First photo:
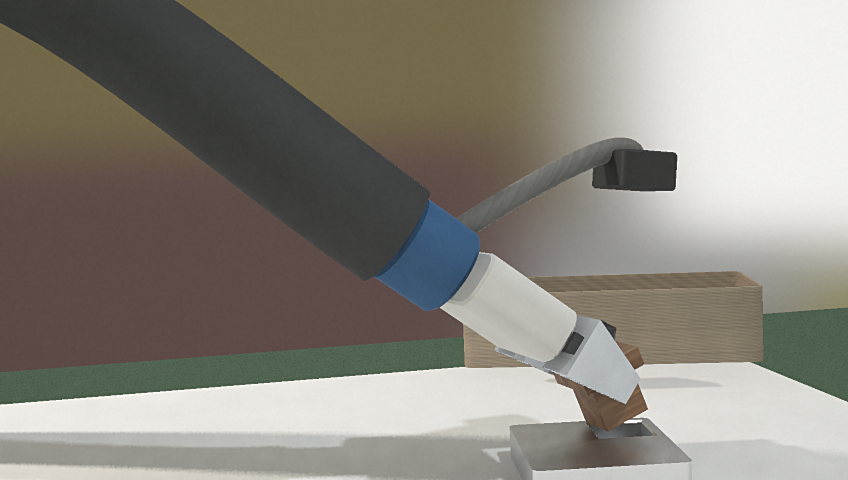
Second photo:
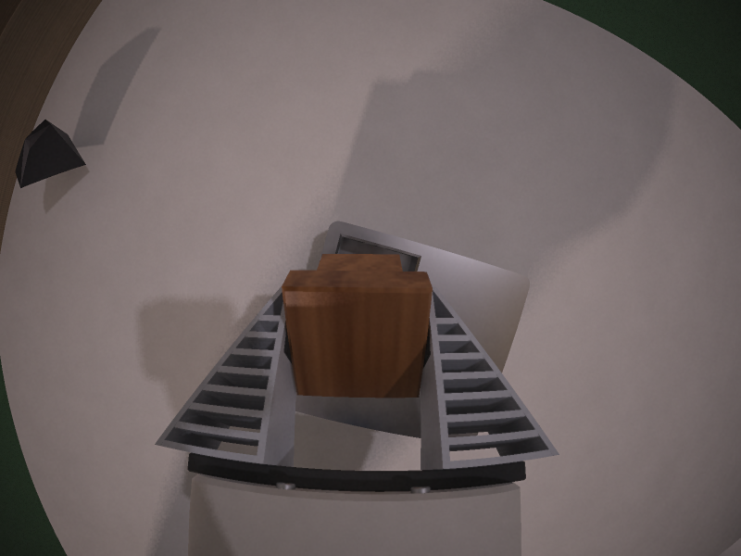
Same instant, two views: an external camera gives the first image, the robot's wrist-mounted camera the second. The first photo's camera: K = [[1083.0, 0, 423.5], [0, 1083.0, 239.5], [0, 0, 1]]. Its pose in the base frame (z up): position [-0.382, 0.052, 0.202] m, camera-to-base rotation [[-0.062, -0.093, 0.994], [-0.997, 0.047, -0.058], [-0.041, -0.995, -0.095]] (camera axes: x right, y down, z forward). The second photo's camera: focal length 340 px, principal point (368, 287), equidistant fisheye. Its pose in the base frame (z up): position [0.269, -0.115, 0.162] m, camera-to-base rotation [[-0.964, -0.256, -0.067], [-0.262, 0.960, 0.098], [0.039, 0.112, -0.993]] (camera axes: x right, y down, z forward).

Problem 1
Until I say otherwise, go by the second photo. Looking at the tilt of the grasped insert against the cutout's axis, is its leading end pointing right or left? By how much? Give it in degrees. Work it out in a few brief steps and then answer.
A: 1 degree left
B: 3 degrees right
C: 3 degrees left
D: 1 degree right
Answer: Leading end at (360, 288)
30 mm back along its center line: (358, 330)
If it were straight, that would be at (362, 299)
The difference has a component of 4.4 px left
At about 3.13 px/mm, that's 4.4 / 3.13 = 1.4 mm
Its tail end leans asin(1.4 / 30) = 3° that way, so its leading end points right
Answer: B
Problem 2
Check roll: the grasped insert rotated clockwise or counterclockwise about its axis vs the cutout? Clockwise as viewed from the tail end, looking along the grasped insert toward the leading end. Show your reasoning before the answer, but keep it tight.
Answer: Across its leading end, its midline runs from (324, 287) to (397, 288)
Matched to the cutout, that would run from (325, 279) to (395, 297)
So it's rolled about 15° counterclockwise
Answer: Counterclockwise
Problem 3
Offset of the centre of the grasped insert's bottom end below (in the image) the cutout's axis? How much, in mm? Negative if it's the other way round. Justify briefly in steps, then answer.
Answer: Leading end at (360, 288), cutout at (370, 285)
Gap along the axis ≈ 7.4 mm
Pushed straight in, it lands at (360, 286)
Its miss has a component of 1.0 px down in the image
Scale that way ≈ 2.35 px/mm
Offset = 1.0 / 2.35 = 0.4 mm
Answer: 0.4
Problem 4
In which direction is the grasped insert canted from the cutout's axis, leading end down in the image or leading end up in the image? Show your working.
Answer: Leading end at (360, 288)
30 mm back along its center line: (358, 330)
If it were straight, that would be at (362, 299)
The difference has a component of 32.0 px down in the image
At about 3.07 px/mm, that's 32.0 / 3.07 = 10.4 mm
Its tail end leans asin(10.4 / 30) = 20° that way, so its leading end points up in the image
Answer: Up
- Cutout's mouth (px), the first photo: (620, 429)
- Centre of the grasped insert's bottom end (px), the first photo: (616, 415)
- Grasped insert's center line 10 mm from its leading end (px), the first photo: (610, 401)
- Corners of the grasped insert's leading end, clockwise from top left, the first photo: (585, 422), (624, 400), (648, 409), (608, 431)
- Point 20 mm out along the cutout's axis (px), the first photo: (620, 397)
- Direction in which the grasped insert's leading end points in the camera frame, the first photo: [0.38, 0.91, 0.16]
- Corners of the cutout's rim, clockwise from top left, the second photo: (342, 236), (418, 257), (397, 332), (322, 312)
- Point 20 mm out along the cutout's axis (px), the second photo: (372, 291)
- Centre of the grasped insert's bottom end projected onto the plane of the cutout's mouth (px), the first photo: (616, 427)
